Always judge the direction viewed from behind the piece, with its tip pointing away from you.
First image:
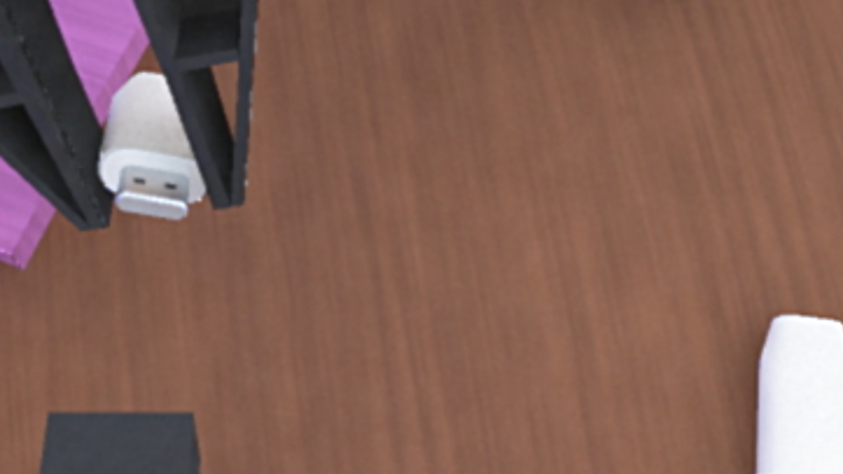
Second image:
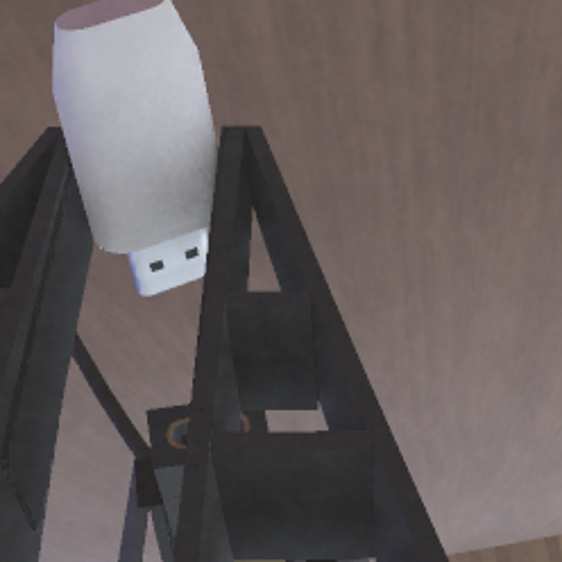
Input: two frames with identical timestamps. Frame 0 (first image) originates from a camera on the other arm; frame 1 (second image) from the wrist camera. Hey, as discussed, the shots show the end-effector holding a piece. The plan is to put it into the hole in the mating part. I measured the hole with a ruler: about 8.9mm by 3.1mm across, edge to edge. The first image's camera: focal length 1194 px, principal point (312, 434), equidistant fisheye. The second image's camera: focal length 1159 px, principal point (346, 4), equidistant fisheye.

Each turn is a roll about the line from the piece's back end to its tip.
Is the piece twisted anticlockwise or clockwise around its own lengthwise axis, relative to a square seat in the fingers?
Anticlockwise
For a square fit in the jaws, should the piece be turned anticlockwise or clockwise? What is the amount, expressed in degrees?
Clockwise, 26°
